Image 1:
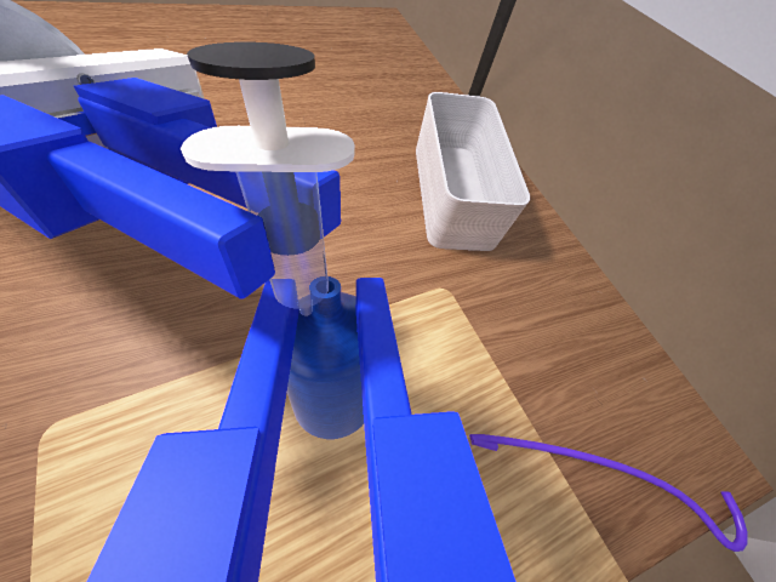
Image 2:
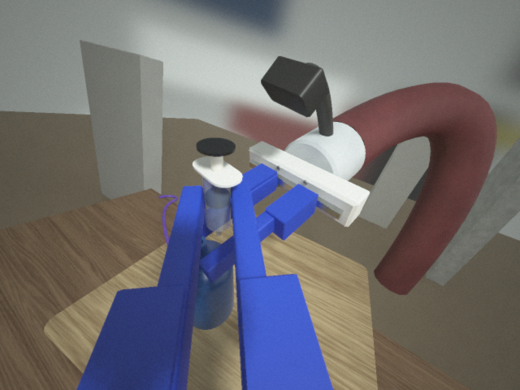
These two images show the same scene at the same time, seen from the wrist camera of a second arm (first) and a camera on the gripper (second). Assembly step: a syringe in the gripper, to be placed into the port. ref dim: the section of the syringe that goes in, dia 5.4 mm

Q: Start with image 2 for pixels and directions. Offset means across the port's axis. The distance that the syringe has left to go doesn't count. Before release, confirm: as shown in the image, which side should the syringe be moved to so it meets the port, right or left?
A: Left
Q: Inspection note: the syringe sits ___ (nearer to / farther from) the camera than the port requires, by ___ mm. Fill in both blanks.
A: Farther from, 1.4 mm
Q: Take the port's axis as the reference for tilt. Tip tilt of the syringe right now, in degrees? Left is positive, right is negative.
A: +2°
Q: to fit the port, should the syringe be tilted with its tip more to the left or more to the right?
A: right
